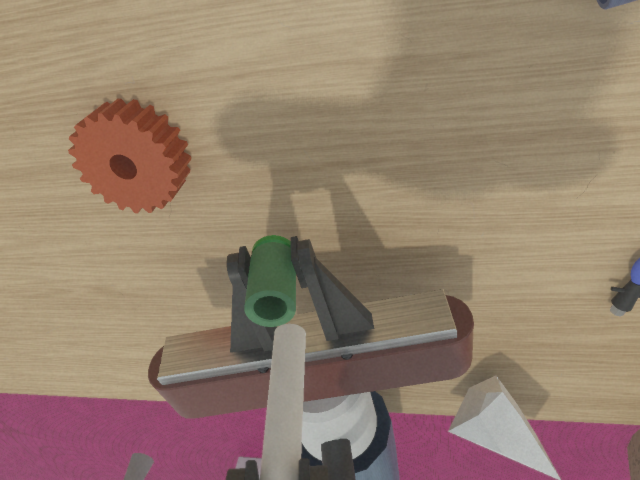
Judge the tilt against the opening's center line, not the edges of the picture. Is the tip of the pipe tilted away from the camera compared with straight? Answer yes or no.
no

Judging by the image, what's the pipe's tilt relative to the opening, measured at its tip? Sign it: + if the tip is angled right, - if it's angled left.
2.1°

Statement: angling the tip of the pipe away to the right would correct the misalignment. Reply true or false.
false

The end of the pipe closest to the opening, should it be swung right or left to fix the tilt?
It should be swung left.

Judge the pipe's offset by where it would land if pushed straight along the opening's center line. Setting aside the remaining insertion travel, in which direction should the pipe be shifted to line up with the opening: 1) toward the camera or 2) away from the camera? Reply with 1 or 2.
2

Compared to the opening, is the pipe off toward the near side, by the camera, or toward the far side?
Toward the near side, 1.9 mm.

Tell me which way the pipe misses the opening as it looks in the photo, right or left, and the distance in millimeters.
Right, 6.2 millimeters
